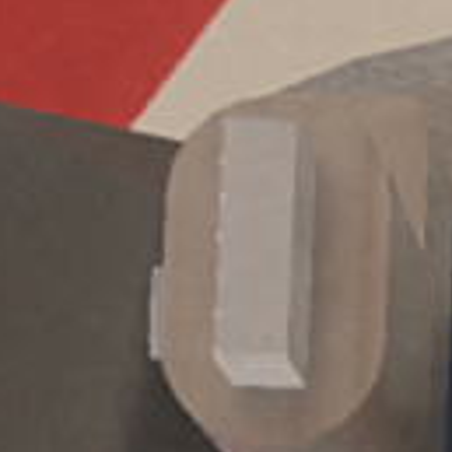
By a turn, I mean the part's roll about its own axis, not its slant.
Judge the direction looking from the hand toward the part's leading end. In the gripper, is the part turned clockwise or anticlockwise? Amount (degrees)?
Clockwise, 11°
